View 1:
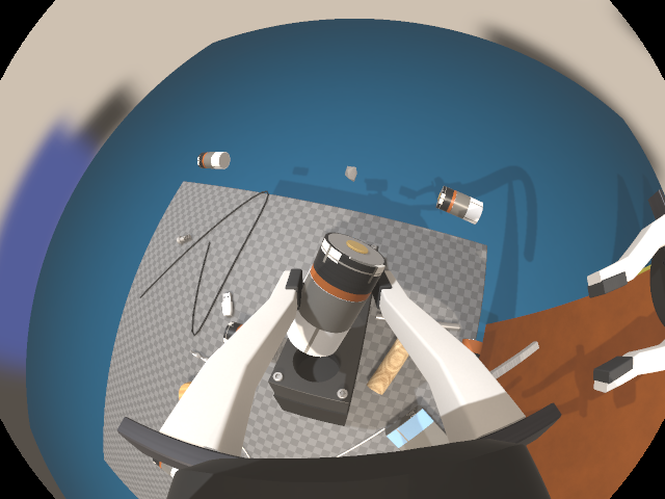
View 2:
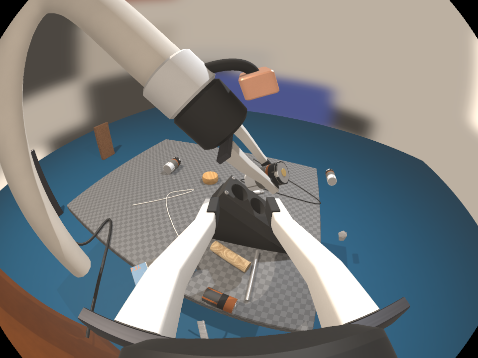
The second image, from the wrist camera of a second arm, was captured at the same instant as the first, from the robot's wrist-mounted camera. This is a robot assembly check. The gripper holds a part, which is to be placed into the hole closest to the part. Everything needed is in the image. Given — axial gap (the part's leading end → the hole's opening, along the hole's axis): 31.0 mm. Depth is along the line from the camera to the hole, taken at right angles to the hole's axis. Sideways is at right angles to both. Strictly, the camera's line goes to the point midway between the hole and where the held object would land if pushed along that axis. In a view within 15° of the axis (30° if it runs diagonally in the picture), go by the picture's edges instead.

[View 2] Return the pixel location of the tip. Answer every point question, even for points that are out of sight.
(251, 180)
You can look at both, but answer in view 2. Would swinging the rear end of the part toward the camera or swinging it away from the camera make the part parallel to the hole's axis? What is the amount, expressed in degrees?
Away, 14°
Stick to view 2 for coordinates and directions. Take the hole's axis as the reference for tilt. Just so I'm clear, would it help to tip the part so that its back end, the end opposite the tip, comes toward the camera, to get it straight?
No
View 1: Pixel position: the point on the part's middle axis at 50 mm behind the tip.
(347, 267)
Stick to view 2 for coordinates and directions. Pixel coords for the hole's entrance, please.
(239, 192)
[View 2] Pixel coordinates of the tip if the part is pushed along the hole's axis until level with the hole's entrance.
(240, 191)
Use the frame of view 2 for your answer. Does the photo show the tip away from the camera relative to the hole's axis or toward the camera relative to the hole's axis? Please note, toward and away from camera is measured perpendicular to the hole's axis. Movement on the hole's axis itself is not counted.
Away
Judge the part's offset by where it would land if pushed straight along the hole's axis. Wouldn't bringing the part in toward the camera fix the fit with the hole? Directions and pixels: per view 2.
Yes
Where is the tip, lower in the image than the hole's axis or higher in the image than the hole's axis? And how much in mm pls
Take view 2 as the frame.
0.0 mm
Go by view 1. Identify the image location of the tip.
(312, 335)
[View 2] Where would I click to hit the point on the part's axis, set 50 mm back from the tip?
(277, 174)
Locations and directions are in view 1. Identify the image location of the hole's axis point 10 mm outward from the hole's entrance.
(316, 353)
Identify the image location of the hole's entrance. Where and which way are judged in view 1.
(317, 360)
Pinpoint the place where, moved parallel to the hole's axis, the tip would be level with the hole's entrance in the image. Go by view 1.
(315, 359)
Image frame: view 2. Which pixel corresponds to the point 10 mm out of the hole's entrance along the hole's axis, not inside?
(243, 188)
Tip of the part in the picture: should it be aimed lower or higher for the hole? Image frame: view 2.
lower
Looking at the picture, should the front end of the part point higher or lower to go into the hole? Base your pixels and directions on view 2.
lower
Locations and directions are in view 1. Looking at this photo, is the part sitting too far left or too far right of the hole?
It's sitting too far left.
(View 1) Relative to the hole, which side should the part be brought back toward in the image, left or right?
Right
